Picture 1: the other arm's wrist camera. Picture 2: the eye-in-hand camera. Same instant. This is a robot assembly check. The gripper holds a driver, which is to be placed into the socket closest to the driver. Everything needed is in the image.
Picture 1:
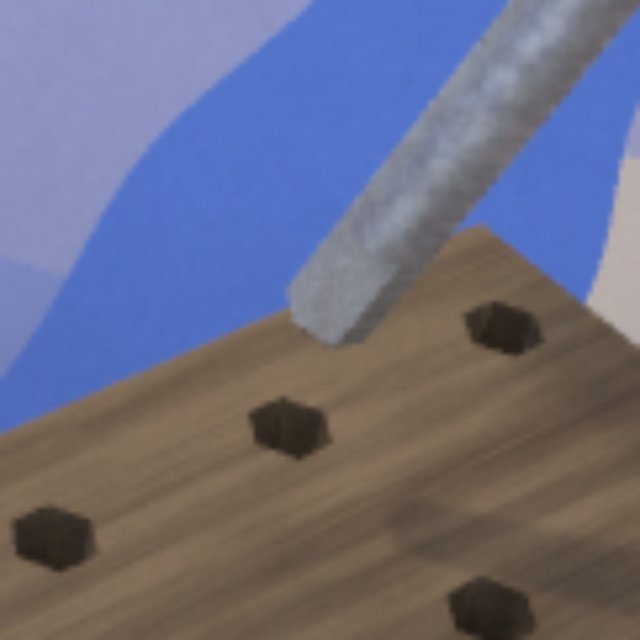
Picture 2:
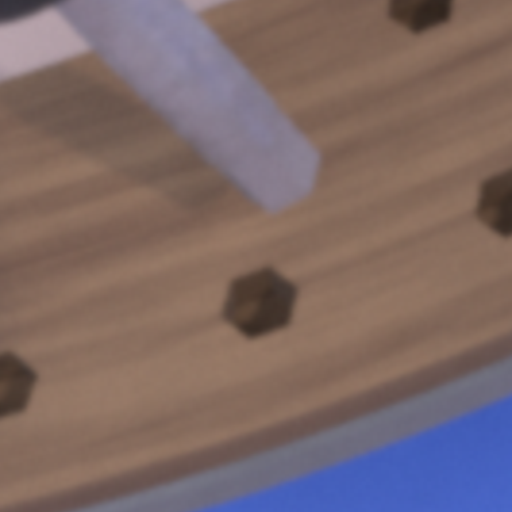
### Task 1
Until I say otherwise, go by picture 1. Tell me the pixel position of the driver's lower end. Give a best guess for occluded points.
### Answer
(321, 319)
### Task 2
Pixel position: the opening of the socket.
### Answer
(290, 427)
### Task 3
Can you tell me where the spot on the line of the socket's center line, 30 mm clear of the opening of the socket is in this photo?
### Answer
(354, 159)
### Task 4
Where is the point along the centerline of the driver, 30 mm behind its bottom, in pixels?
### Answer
(538, 48)
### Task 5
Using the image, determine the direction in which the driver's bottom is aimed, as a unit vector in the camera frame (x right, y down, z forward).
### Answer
[-0.42, 0.64, 0.64]
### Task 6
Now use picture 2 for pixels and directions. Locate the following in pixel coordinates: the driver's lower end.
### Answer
(284, 178)
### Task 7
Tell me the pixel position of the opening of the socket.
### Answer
(259, 302)
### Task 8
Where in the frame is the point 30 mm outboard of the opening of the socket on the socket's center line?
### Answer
(239, 193)
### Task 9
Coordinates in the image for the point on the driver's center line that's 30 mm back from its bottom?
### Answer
(128, 13)
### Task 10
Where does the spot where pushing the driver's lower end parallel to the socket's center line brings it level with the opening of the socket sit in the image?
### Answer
(292, 246)
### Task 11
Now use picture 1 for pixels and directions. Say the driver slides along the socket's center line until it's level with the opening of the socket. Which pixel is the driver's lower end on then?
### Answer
(283, 478)
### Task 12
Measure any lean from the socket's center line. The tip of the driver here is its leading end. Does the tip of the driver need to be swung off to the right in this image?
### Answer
Yes.
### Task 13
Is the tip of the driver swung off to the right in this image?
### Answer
No.
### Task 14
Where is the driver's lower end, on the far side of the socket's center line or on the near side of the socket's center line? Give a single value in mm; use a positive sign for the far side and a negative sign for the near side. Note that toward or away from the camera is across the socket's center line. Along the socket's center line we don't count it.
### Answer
-6.6
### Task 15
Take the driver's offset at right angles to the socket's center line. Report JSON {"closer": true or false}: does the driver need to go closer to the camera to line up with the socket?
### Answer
{"closer": false}
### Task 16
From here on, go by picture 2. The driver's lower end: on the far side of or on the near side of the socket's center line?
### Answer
far side
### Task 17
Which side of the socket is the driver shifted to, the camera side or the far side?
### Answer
The far side, 5.3 mm.
